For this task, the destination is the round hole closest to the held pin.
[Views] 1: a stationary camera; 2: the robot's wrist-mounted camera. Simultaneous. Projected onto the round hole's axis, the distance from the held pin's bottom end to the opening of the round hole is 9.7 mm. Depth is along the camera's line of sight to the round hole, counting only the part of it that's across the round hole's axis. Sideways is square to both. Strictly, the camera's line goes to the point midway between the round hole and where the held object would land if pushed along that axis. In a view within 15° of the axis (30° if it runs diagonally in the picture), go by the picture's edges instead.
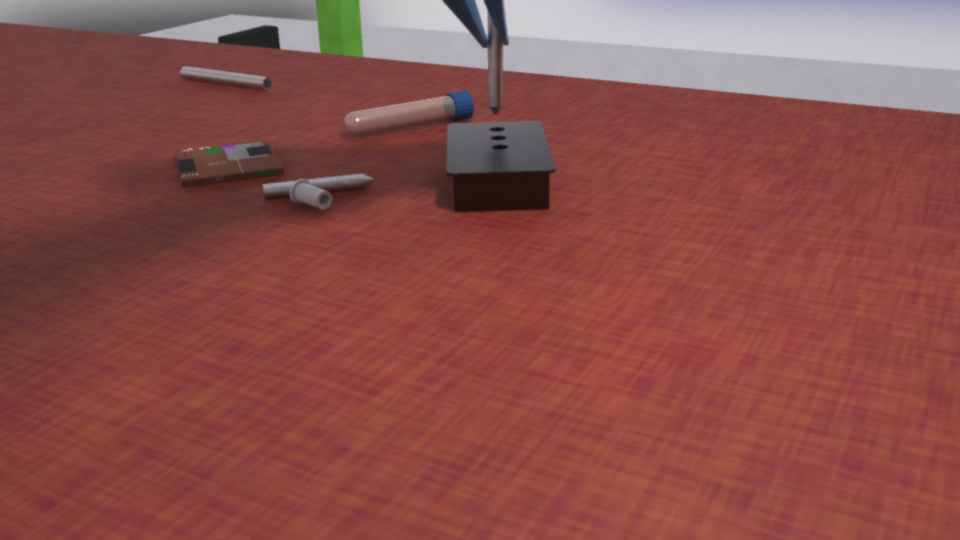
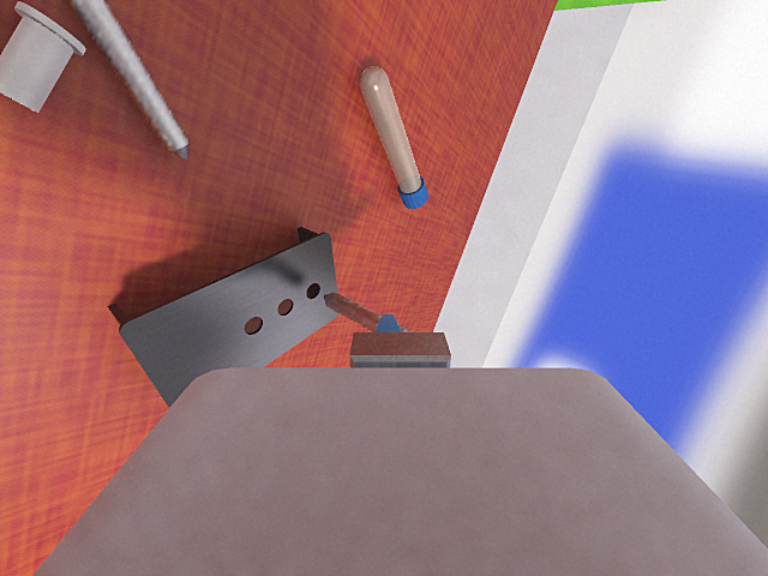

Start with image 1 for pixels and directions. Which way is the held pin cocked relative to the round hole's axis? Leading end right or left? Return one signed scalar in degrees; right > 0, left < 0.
-1
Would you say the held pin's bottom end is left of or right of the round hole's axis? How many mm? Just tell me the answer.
Left, 1 mm
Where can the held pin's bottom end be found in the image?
[495, 114]
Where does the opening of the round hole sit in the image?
[497, 129]
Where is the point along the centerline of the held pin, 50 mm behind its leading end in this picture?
[495, 33]
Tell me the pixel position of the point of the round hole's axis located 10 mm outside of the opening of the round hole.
[496, 113]
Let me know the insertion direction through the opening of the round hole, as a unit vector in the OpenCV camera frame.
[0.02, 0.91, 0.40]
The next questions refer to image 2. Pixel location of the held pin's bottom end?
[324, 296]
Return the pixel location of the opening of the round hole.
[313, 291]
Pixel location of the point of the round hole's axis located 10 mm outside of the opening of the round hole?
[324, 297]
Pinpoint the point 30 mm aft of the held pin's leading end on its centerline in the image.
[365, 317]
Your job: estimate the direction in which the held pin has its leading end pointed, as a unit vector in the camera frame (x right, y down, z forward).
[-0.79, -0.36, 0.50]
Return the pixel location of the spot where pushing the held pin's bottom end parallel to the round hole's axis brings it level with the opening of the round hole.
[313, 289]
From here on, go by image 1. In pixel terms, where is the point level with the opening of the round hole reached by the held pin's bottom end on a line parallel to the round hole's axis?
[495, 129]
